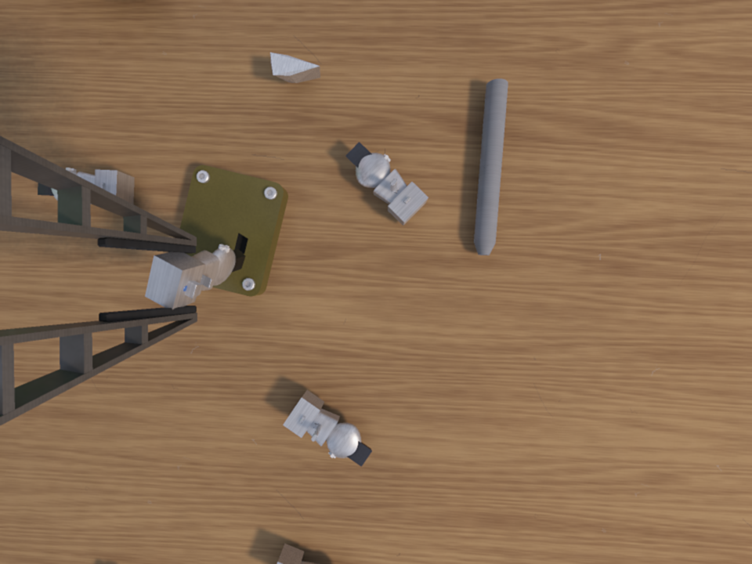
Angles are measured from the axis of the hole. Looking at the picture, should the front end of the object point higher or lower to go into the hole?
lower
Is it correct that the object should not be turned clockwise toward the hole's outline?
Yes
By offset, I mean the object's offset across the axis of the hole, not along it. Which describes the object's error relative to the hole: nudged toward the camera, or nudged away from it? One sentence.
It's nudged toward the camera.
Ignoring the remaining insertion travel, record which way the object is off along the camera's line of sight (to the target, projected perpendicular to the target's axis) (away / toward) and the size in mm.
Toward, 6 mm
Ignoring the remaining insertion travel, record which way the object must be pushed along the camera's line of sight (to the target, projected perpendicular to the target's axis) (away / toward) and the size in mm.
Away, 6 mm
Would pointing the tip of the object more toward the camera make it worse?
Yes
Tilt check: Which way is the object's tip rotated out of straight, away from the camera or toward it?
The tip is rotated 9° toward the camera.
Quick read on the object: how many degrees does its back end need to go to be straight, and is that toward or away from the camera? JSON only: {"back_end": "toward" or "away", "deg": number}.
{"back_end": "toward", "deg": 9}
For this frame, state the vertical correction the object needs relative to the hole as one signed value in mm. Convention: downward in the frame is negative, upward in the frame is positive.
+7 mm
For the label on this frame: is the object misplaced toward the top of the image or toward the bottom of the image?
Bottom
